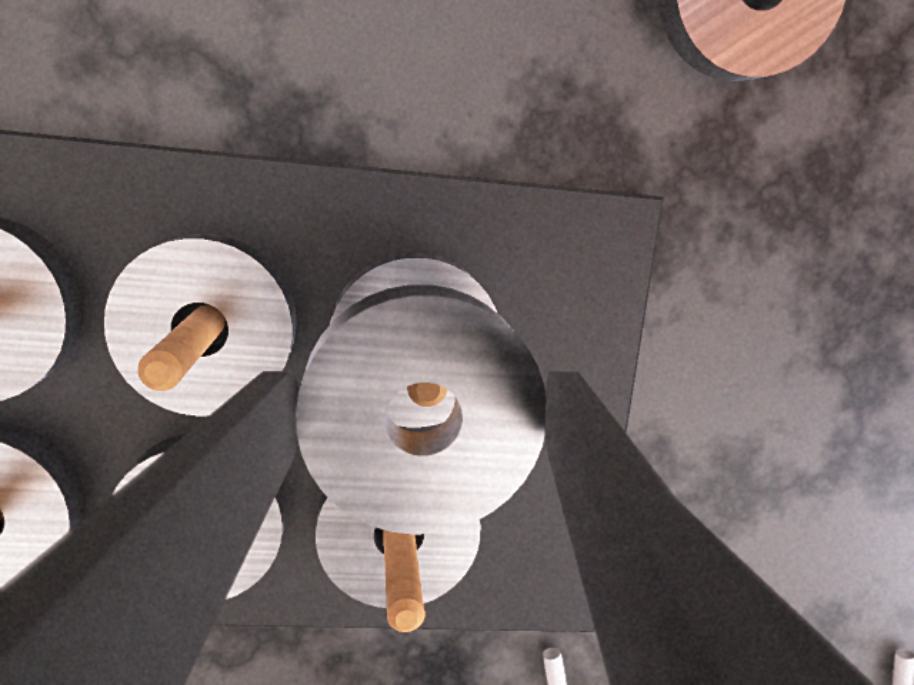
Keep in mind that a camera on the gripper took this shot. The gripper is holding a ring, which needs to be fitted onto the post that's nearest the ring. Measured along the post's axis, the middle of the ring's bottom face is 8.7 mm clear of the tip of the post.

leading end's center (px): (419, 398)
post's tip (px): (428, 390)
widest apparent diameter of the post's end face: 24 px
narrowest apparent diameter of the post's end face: 22 px
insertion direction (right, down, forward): [-0.12, -0.24, 0.96]
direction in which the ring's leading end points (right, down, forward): [-0.12, -0.24, 0.96]
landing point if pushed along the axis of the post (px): (416, 384)
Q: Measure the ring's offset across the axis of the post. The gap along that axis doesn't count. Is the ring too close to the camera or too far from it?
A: Too close
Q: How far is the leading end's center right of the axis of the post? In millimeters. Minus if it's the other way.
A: -1.9
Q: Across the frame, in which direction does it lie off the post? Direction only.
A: left
